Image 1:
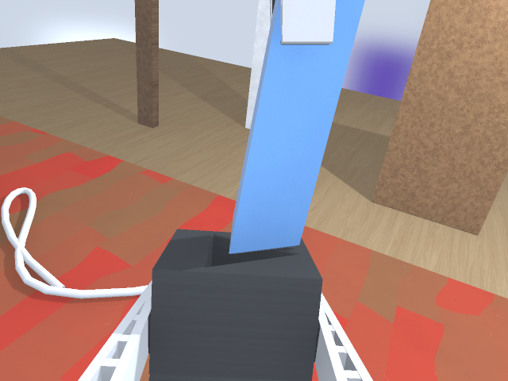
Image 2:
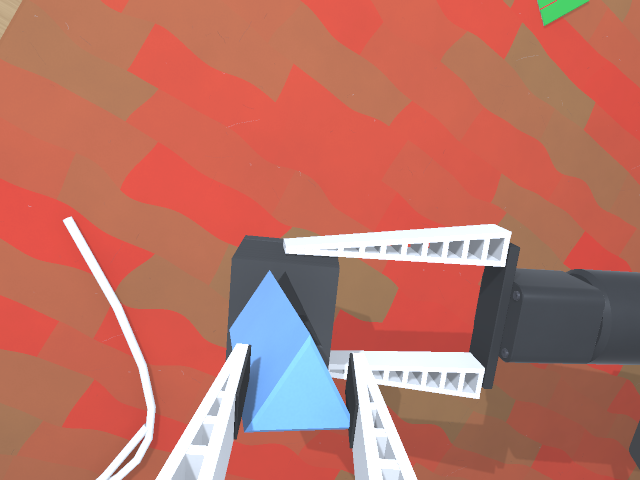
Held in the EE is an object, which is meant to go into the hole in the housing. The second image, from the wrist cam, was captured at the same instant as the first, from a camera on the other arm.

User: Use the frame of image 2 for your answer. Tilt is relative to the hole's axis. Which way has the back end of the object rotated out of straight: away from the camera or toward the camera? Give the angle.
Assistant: Toward the camera, 8°
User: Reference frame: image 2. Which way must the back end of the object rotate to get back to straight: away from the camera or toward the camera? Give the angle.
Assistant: Away from the camera, 8°
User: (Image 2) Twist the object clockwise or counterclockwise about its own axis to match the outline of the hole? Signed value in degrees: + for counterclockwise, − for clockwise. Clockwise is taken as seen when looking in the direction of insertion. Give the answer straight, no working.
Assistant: 0
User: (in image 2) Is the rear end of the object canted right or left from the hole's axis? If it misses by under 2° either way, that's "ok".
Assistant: right
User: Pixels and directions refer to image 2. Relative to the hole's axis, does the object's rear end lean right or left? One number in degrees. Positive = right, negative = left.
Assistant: 11
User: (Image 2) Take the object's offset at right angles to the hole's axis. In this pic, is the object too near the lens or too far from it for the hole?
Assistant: Too near
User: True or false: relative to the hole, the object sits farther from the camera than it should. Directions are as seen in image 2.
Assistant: False
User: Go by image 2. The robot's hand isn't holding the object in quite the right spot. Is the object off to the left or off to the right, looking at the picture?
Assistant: It's off to the left.
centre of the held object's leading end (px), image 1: [253, 239]
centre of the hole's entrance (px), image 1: [239, 250]
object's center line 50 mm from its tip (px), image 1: [278, 126]
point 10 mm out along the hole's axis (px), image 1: [240, 226]
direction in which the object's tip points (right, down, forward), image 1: [-0.19, 0.92, 0.35]
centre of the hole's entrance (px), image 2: [281, 320]
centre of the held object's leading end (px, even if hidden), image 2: [266, 309]
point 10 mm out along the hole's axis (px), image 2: [279, 328]
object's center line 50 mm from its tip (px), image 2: [281, 343]
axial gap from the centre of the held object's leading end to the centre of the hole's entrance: 3 mm
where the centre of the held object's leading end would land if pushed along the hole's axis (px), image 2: [266, 307]
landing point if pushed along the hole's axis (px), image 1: [253, 245]
